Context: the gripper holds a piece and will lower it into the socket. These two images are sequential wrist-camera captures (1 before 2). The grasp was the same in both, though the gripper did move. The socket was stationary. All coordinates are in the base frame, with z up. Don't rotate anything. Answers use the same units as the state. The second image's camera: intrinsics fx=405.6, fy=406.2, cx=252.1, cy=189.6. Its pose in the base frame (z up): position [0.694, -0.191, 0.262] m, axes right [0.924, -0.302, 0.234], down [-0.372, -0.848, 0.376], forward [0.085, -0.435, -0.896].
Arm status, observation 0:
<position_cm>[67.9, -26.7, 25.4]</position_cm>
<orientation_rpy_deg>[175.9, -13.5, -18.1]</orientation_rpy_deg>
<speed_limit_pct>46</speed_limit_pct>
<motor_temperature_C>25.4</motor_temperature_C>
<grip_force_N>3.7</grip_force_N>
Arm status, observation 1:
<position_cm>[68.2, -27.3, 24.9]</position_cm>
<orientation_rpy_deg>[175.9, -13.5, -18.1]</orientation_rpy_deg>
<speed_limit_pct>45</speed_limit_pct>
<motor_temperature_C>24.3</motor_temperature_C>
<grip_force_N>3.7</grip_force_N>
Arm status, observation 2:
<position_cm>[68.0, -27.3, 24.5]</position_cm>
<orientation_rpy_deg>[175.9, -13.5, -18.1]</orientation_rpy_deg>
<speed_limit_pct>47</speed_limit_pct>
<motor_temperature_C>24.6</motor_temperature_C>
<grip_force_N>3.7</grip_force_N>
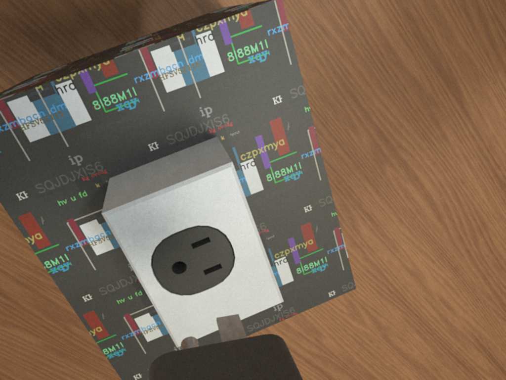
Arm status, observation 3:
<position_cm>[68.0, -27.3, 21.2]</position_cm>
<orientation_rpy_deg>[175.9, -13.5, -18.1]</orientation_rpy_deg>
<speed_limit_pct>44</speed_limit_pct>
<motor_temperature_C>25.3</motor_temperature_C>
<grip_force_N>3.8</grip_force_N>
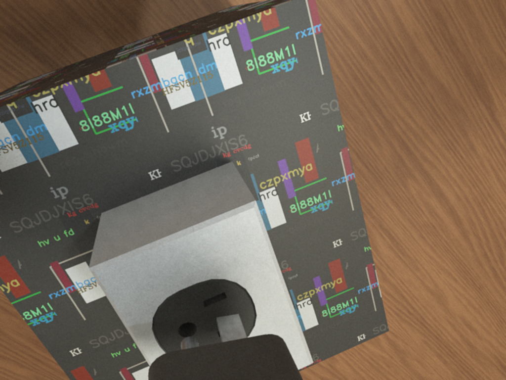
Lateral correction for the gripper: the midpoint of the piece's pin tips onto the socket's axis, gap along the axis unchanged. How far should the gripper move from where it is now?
[0.0, 0.0, 0.0]
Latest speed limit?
44%
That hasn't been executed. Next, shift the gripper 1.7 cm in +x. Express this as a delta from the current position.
[1.7, 0.0, 0.0]
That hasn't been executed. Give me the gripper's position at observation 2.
[68.0, -27.3, 24.5]
